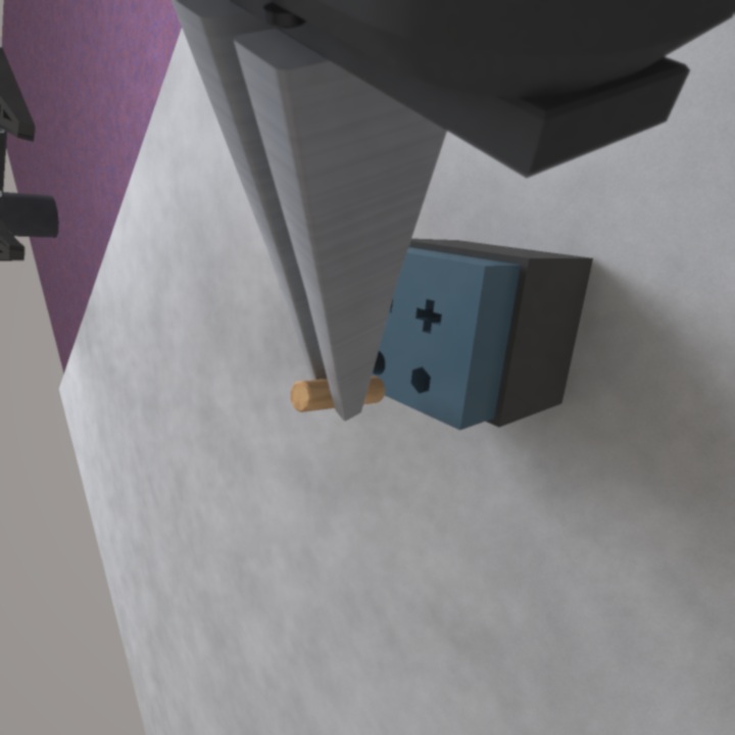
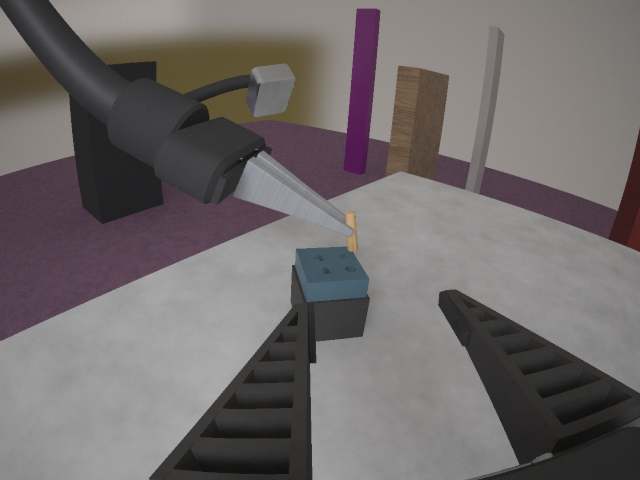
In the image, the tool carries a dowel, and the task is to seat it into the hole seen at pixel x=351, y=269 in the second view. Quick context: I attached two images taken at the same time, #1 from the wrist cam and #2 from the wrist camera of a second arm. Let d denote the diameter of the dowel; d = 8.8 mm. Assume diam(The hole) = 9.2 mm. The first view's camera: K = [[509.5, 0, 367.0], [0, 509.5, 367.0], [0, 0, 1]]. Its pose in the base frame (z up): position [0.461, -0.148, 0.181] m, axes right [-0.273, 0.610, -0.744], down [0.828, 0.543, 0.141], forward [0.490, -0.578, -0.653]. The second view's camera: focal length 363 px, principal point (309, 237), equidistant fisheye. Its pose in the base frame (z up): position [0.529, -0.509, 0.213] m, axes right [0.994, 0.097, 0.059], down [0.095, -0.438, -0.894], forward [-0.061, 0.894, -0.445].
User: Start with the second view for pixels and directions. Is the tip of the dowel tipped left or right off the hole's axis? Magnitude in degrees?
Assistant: right, 10.6°
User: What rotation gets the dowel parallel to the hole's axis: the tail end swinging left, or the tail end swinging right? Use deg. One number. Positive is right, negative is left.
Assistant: 10.6
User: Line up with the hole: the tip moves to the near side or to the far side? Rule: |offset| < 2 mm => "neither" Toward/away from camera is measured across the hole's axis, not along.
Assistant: near side
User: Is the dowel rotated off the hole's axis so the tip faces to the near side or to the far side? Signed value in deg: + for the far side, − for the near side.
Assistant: -3.1
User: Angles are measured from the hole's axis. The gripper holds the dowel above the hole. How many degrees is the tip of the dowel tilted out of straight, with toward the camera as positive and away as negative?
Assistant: +3.1°
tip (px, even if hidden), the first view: (375, 389)
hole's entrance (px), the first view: (376, 362)
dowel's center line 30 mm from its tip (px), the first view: (308, 395)
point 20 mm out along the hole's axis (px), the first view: (332, 370)
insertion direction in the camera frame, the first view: [0.74, -0.14, 0.65]
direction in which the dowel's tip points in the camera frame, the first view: [0.64, -0.03, 0.77]
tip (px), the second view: (352, 250)
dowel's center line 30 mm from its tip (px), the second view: (350, 216)
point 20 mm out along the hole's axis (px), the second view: (353, 247)
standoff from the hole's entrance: 11.1 mm
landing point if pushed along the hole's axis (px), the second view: (351, 261)
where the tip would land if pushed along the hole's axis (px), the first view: (399, 384)
